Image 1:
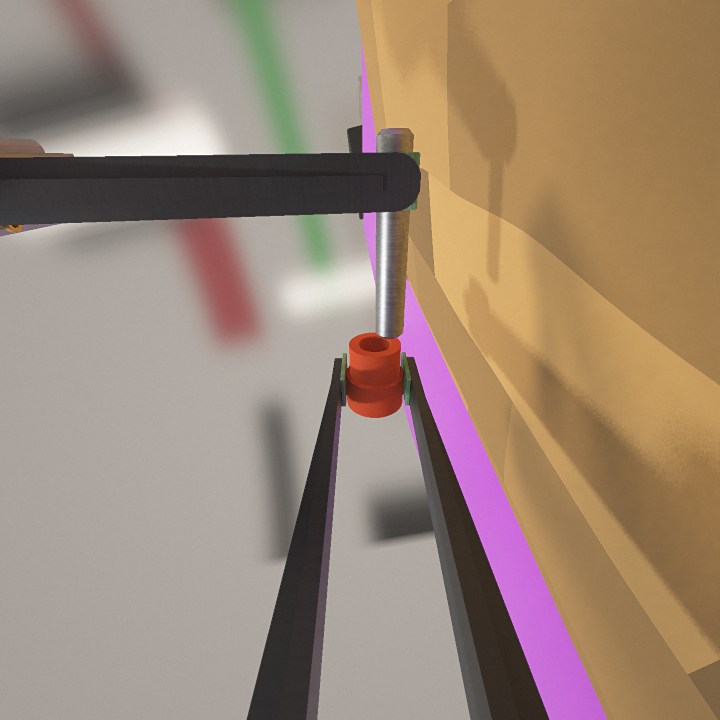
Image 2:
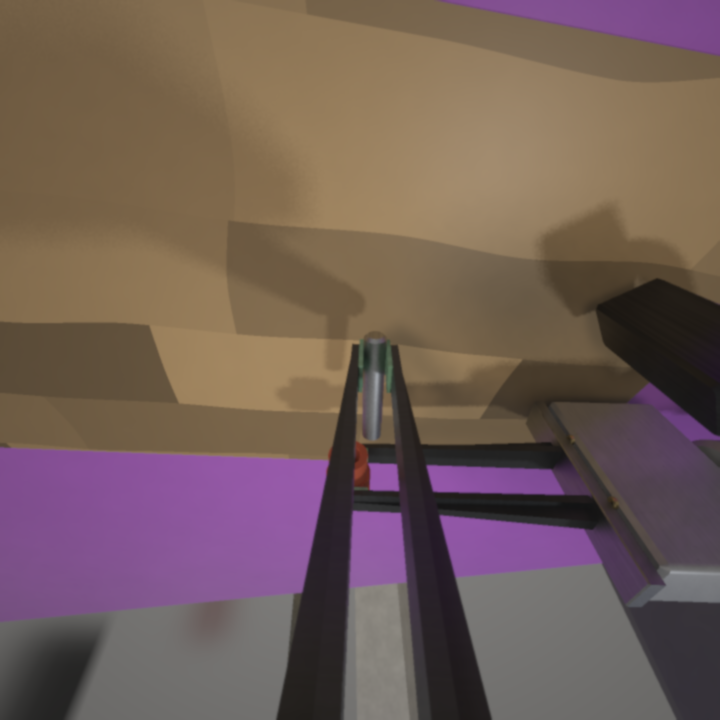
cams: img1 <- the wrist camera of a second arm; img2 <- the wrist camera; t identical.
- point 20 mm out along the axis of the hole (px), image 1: (375, 285)
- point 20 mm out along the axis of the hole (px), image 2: (347, 421)
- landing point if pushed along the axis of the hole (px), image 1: (388, 358)
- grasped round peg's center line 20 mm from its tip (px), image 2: (372, 400)
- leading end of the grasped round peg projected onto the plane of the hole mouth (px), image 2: (370, 448)
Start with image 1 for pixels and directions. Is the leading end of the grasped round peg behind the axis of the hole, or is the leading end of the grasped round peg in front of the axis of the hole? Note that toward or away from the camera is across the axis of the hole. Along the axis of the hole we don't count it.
in front
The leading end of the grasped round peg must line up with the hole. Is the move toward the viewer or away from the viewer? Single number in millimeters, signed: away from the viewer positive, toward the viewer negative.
9.9
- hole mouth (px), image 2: (348, 454)
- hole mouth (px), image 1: (374, 343)
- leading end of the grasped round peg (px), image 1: (389, 334)
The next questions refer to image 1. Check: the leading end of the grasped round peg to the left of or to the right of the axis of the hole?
right
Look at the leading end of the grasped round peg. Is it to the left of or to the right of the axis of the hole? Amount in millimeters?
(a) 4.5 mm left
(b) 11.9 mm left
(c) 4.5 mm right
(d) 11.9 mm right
c
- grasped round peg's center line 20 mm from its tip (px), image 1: (391, 266)
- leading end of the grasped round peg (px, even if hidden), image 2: (371, 435)
